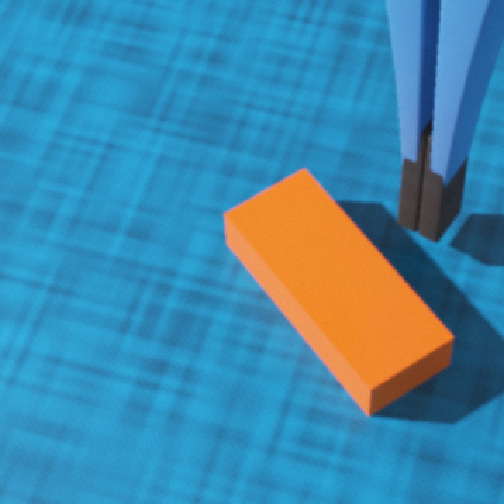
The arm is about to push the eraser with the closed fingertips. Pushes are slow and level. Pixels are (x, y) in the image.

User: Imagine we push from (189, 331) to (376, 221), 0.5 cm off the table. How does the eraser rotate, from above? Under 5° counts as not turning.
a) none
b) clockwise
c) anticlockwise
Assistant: b
